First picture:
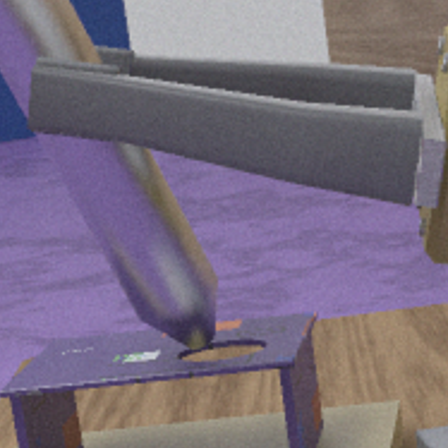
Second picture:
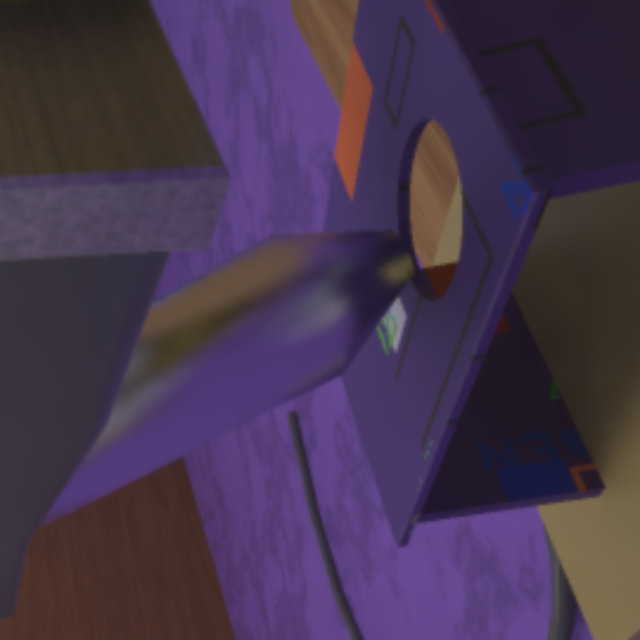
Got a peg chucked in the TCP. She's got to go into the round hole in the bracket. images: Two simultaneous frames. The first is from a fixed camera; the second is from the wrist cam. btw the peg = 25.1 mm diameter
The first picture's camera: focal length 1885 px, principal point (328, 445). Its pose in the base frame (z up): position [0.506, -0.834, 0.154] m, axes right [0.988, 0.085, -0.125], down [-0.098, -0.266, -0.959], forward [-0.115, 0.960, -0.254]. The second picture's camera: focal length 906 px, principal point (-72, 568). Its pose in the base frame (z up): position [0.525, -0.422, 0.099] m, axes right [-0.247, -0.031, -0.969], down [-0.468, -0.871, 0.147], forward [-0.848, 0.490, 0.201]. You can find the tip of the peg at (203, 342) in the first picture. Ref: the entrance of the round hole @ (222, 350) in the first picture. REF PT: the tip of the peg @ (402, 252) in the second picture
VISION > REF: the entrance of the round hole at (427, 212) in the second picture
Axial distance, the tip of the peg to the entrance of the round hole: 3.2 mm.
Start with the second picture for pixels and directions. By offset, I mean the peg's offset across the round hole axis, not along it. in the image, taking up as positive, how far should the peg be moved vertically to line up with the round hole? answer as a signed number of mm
+5.0 mm
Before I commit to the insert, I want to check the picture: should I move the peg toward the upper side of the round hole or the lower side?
Move it toward the upper side in the picture.
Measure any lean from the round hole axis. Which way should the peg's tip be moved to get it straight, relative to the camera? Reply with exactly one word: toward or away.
away
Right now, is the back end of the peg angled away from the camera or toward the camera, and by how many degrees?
Away from the camera, 6.6 degrees
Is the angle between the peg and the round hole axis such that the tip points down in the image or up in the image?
Up
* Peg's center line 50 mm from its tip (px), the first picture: (118, 189)
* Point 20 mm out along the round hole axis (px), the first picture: (212, 281)
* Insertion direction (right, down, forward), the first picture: [0.12, 0.96, 0.25]
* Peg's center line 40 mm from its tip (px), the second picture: (161, 383)
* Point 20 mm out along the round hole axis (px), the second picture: (286, 242)
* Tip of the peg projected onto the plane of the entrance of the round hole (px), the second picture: (424, 248)
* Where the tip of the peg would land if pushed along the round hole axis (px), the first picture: (204, 353)
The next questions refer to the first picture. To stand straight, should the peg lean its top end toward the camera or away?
away
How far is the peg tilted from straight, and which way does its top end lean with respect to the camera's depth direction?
6.4 degrees, top end toward the camera
